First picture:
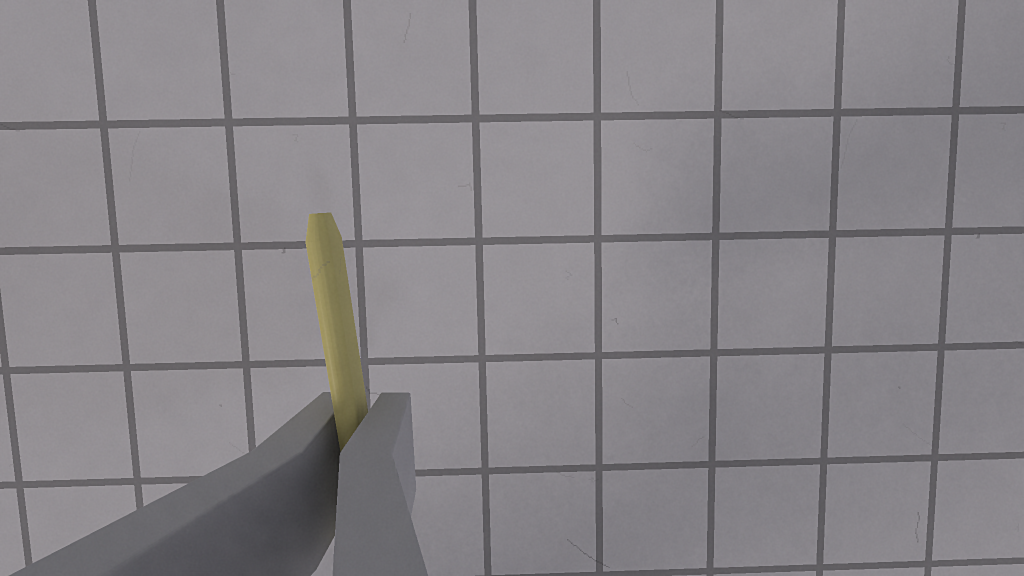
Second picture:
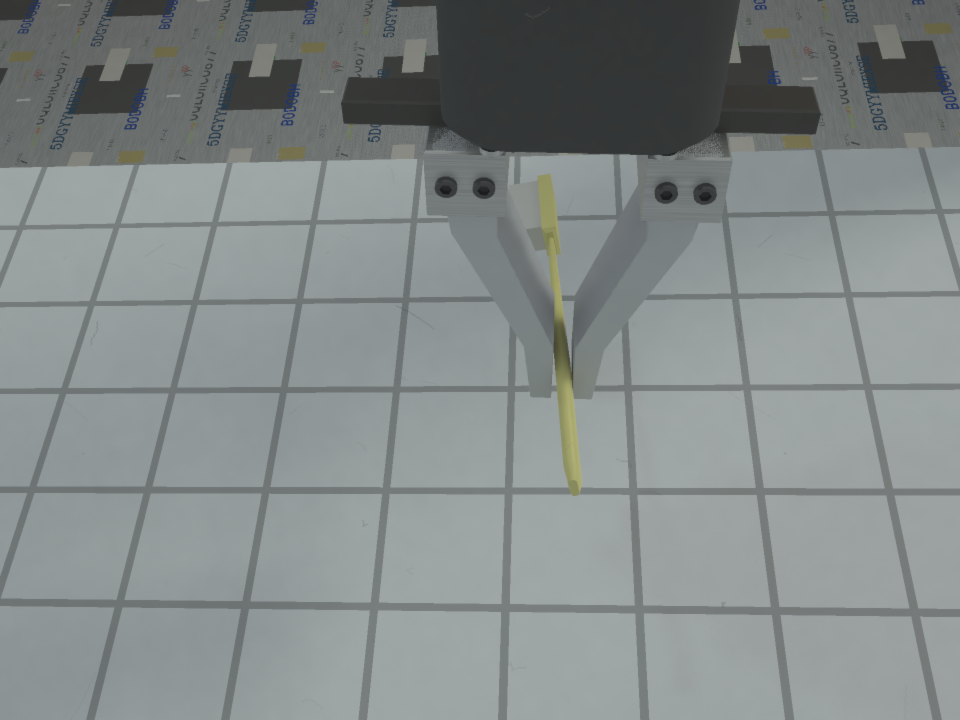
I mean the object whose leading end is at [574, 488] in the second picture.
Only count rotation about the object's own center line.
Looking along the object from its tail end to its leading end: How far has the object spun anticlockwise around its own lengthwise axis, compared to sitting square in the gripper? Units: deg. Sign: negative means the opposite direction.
-10

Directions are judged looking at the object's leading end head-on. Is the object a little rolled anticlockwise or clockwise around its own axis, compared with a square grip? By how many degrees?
Anticlockwise, 10°
